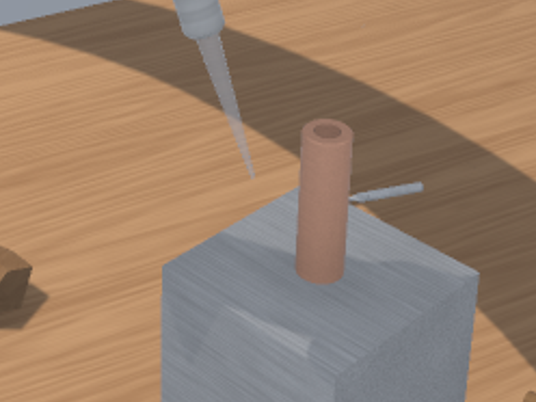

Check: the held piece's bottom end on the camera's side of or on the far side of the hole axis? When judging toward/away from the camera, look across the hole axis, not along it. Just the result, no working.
Camera's side
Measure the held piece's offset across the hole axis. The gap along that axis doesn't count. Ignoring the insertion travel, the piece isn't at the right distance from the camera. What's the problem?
It's too close to the camera.
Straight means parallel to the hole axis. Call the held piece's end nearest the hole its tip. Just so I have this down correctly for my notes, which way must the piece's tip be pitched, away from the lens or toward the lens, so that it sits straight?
Away
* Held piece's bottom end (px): [253, 177]
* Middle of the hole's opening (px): [327, 131]
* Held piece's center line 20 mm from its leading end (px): [227, 99]
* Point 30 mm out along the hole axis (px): [334, 19]
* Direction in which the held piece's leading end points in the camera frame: [0.31, 0.91, 0.26]
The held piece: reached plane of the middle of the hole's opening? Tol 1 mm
Yes
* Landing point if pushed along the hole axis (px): [253, 178]
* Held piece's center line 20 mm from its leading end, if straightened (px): [255, 101]
